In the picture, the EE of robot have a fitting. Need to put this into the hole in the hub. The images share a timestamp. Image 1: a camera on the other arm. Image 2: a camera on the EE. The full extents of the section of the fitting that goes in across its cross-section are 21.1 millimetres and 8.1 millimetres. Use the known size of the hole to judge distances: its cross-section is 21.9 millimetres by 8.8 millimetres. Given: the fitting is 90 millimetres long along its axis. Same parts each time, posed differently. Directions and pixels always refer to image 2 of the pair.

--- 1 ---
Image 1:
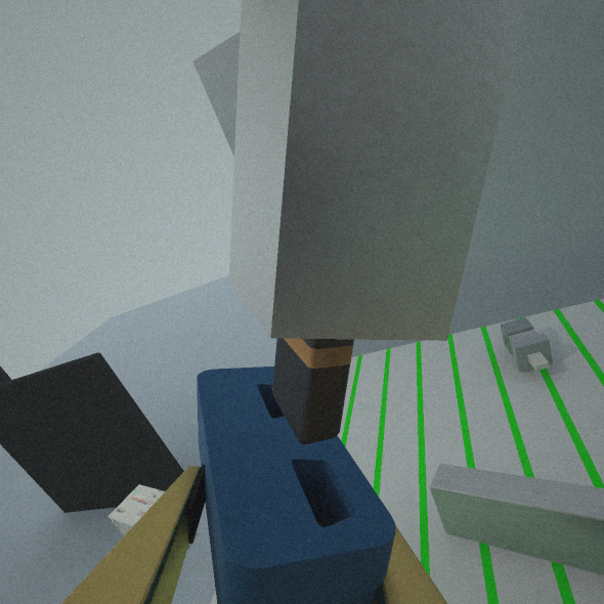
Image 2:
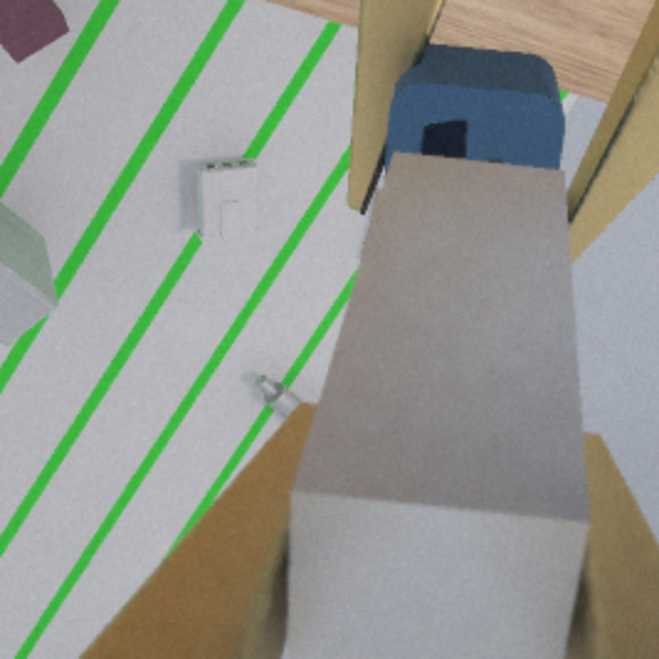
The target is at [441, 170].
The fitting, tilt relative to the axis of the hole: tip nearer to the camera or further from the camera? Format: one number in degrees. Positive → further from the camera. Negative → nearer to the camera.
-2
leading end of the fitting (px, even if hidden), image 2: [474, 208]

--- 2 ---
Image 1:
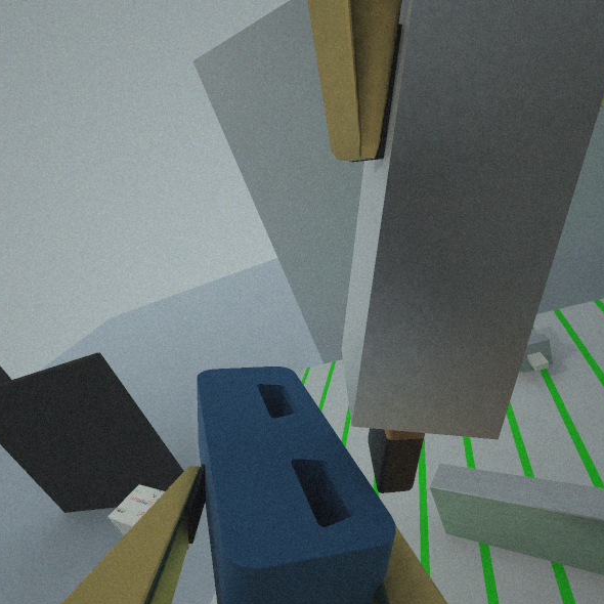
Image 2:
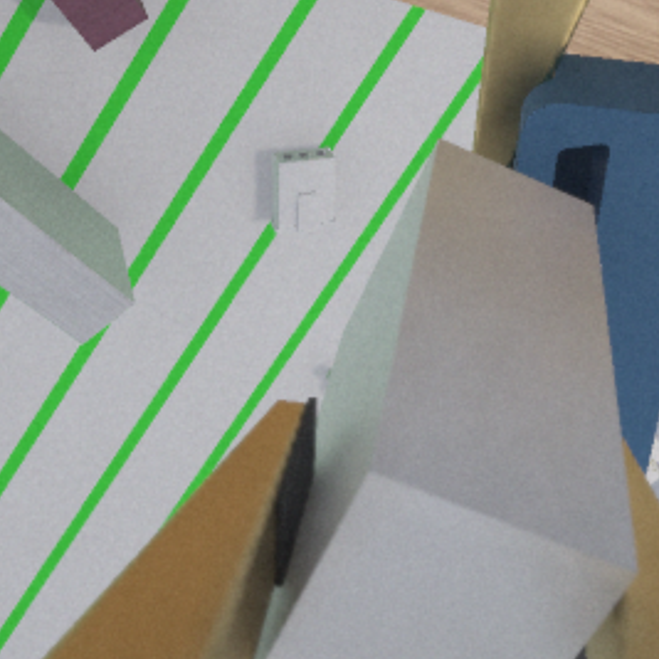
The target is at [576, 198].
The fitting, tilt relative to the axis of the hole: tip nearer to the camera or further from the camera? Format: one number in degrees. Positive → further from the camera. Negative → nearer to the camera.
0
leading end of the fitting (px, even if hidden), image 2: [470, 208]
